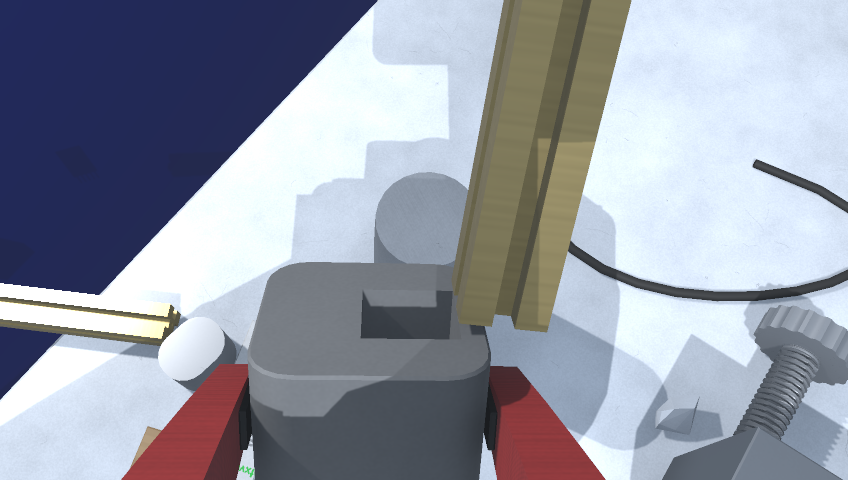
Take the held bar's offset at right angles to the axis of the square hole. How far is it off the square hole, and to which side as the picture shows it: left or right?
15 mm to the right
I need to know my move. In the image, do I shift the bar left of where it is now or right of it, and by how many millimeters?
Left of it, 15 mm
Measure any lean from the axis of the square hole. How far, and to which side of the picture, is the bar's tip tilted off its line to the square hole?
6° to the left
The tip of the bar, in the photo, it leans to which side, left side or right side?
left
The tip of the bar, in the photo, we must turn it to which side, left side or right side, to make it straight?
right
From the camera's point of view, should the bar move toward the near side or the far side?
Toward the near side.
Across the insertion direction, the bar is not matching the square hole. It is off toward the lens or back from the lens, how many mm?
Back from the lens, 2 mm.
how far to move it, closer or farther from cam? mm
closer, 2 mm
